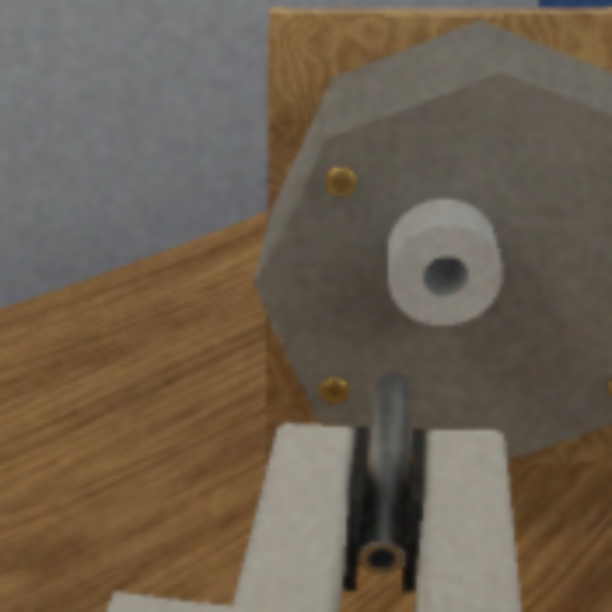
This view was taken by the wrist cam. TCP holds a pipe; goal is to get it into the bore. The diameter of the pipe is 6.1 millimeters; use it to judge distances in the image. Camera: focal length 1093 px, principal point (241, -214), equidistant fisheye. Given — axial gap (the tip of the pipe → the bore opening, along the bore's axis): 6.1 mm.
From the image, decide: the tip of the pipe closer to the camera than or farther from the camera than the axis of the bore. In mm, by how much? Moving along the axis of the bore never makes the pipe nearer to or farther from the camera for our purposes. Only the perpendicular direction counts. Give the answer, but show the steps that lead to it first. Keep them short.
Leading end at (393, 387), bore at (445, 276)
Gap along the axis ≈ 6.1 mm
Pushed straight in, it lands at (393, 369)
Its miss has a component of 88.0 px farther from the camera
Scale that way ≈ 5.08 px/mm
Offset = 88.0 / 5.08 = 17.3 mm
Final answer: Farther, 17.3 mm

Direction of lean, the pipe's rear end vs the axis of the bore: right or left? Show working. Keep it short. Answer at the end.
Leading end at (393, 387)
30 mm back along its center line: (386, 493)
If it were straight, that would be at (394, 493)
The difference has a component of 7.9 px left
At about 7.16 px/mm, that's 7.9 / 7.16 = 1.1 mm
Its rear end leans asin(1.1 / 30) = 2° that way, so its leading end points right
Final answer: Left

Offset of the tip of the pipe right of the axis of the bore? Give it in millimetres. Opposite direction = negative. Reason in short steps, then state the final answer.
Leading end at (393, 387), bore at (445, 276)
Gap along the axis ≈ 6.1 mm
Pushed straight in, it lands at (393, 369)
Its miss has a component of 58.5 px left
Scale that way ≈ 6.02 px/mm
Offset = 58.5 / 6.02 = 9.7 mm
Final answer: -9.7

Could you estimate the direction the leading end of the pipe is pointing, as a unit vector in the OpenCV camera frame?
[0.16, 0.00, 0.99]

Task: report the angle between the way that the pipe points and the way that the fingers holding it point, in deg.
0°
